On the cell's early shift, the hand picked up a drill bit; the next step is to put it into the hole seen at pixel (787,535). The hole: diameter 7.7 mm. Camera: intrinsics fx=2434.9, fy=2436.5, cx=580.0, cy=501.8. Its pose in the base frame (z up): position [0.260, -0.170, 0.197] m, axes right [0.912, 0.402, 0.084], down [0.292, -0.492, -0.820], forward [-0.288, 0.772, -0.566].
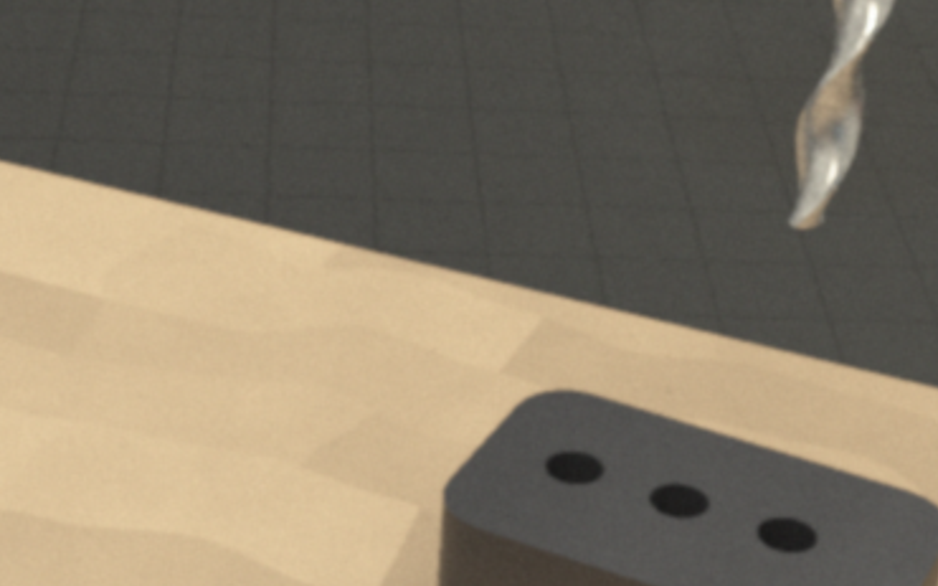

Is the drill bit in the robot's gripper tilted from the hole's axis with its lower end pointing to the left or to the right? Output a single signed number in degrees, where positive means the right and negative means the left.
-5
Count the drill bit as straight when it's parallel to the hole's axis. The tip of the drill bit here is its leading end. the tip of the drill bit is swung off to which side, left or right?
left
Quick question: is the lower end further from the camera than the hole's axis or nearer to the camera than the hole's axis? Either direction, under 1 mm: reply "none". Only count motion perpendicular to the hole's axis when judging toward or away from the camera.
further
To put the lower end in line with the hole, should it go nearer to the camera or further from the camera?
nearer
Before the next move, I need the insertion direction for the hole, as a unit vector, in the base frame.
[0.00, 0.00, -1.00]
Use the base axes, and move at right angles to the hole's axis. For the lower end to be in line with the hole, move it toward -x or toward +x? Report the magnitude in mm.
+x, 5 mm
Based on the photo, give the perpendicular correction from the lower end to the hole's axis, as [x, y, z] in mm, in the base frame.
[4.7, -3.7, 0.0]
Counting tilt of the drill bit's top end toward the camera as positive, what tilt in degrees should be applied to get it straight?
8°
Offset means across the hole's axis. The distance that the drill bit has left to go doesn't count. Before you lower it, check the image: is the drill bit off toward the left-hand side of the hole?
Yes
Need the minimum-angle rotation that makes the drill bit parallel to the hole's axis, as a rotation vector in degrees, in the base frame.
[9, -3, 0]
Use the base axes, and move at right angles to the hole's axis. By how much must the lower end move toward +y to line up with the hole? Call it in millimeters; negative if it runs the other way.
-4
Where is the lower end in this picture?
[806, 219]
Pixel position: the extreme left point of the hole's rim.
[756, 530]
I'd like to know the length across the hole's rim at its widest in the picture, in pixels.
62 px
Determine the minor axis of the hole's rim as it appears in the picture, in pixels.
35 px
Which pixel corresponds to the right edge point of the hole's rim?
[817, 539]
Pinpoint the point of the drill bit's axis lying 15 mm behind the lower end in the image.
[837, 97]
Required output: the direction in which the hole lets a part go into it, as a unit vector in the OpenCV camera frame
[-0.08, 0.82, 0.57]
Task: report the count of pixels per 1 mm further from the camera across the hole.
4.6
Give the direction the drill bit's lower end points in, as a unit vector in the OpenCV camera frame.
[-0.19, 0.87, 0.45]
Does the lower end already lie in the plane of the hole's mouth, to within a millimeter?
no
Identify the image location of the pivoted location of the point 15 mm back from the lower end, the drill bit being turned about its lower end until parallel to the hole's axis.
[824, 102]
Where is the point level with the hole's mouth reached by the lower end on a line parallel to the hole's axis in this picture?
[761, 509]
